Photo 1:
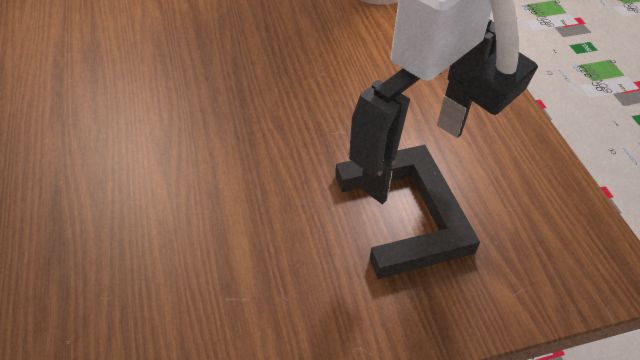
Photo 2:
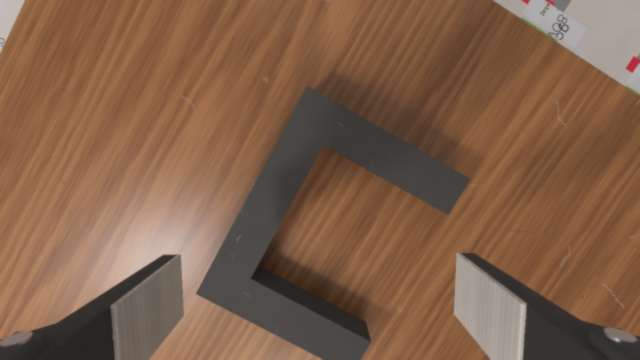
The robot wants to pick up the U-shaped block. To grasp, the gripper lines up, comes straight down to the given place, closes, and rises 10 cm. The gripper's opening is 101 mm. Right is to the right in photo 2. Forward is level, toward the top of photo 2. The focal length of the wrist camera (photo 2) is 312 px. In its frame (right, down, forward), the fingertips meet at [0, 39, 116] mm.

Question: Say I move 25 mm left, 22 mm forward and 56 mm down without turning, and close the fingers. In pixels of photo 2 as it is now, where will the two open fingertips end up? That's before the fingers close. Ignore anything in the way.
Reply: [180, 199] and [366, 199]

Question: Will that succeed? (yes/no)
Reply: yes
